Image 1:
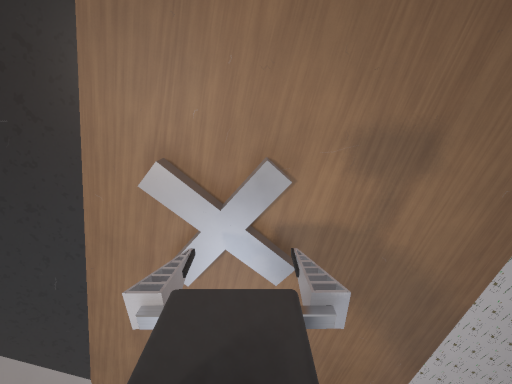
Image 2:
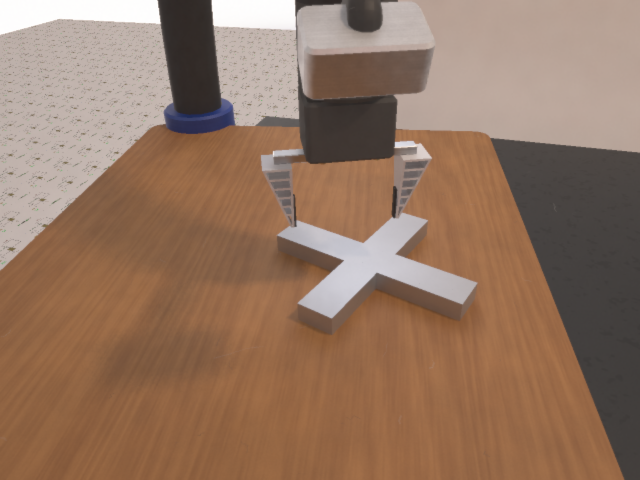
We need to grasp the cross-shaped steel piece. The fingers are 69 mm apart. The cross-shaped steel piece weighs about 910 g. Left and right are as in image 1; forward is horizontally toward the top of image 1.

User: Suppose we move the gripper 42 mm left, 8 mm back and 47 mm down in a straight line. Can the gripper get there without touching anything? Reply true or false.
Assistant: false
